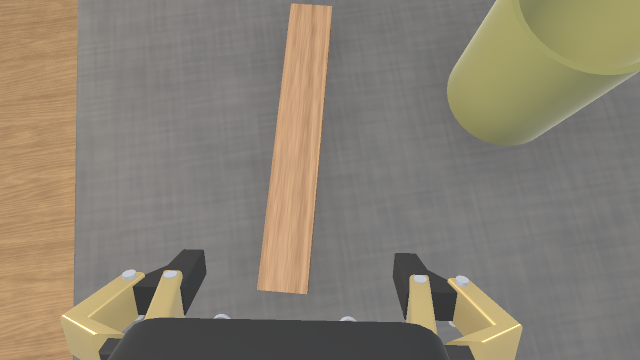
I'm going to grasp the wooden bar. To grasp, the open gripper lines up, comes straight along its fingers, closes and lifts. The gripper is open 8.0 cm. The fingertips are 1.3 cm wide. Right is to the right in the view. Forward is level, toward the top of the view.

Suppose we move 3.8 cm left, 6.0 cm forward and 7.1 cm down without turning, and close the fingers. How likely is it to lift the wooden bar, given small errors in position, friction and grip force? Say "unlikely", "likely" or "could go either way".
unlikely

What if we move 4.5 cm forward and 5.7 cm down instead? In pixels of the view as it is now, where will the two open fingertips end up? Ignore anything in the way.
(239, 189) and (372, 191)

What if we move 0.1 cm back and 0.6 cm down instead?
(209, 265) and (391, 268)

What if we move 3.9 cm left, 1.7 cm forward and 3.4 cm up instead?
(70, 210) and (298, 213)

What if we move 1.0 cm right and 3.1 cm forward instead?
(232, 190) and (411, 193)

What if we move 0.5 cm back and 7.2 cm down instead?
(240, 274) and (372, 277)

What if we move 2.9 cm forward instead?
(210, 195) and (390, 198)

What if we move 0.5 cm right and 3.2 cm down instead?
(234, 264) and (391, 267)
